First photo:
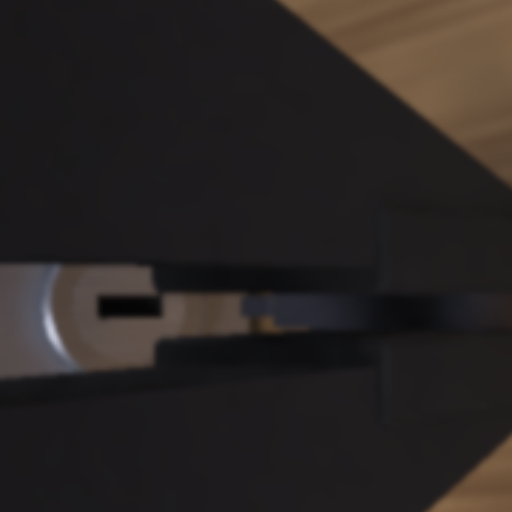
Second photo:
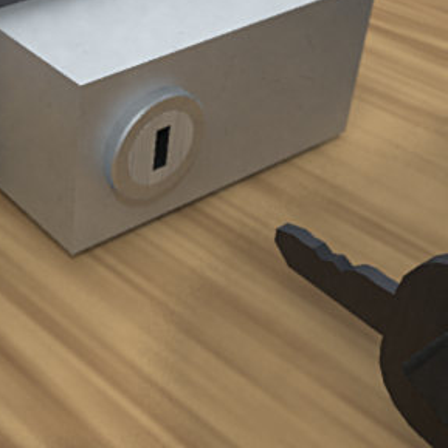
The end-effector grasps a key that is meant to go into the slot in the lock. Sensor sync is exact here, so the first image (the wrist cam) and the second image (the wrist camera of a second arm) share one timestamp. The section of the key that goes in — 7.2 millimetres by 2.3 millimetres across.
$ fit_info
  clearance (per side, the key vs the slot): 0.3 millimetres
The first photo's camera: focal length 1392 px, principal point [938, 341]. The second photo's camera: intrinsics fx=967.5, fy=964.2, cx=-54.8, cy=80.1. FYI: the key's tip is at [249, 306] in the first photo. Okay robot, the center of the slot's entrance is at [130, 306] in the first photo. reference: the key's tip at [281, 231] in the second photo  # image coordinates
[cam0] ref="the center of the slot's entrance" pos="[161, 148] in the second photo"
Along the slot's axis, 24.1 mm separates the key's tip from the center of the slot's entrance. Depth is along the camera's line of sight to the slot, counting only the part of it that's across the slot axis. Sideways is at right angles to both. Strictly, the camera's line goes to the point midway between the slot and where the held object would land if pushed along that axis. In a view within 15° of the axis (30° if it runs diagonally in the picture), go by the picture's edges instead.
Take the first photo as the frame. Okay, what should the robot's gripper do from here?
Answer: It's lined up and straight, so guide it straight in.
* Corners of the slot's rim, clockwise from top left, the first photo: [96, 294], [162, 294], [163, 318], [97, 319]
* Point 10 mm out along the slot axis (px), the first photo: [177, 307]
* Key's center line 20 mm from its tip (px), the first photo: [364, 307]
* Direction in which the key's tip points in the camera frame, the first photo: [-0.86, -0.02, 0.52]
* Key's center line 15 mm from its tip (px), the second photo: [372, 296]
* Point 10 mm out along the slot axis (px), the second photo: [206, 180]
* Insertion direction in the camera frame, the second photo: [-0.51, -0.43, 0.74]
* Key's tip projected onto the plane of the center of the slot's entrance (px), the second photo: [162, 147]
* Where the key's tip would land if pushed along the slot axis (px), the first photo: [130, 305]
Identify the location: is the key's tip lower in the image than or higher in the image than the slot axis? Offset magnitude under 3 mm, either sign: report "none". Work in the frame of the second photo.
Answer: none
